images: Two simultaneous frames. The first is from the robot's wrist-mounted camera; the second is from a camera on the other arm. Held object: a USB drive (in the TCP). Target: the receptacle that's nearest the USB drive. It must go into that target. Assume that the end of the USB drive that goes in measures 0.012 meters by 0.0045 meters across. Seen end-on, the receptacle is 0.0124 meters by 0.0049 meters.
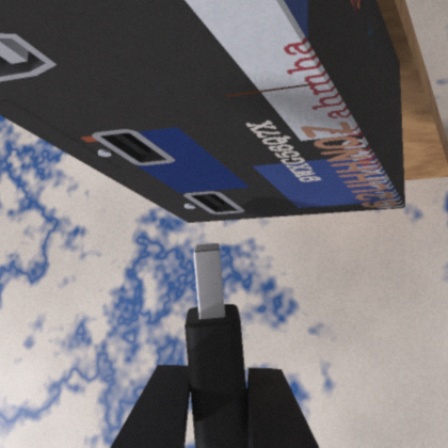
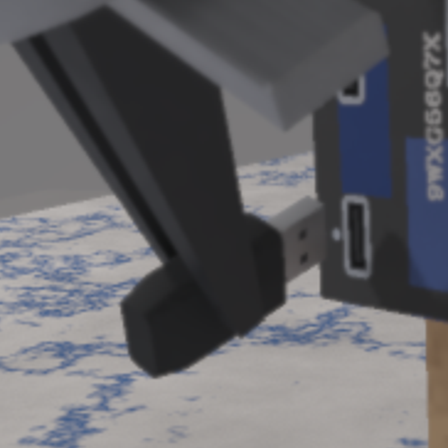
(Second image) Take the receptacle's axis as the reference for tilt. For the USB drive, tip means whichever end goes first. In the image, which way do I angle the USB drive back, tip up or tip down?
Tip down

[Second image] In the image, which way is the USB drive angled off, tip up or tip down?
Tip up

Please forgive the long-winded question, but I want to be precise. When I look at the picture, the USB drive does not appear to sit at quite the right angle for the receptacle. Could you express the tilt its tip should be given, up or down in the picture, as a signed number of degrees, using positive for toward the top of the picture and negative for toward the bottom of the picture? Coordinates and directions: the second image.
-19°

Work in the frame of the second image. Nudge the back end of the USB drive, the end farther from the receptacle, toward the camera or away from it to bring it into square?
Toward the camera

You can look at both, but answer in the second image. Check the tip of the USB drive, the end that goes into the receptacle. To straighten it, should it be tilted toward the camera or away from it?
Away from it

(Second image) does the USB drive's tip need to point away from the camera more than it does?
yes

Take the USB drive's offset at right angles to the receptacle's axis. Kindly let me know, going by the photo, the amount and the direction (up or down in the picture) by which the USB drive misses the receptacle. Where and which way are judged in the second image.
Up, 3.1 mm

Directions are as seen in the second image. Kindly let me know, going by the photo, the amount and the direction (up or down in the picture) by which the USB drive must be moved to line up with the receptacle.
Down, 3.1 mm

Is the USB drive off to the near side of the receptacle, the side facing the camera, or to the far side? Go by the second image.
near

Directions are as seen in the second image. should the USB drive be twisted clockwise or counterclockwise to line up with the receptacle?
counterclockwise

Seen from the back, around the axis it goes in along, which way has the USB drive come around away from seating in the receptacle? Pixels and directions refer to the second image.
Clockwise
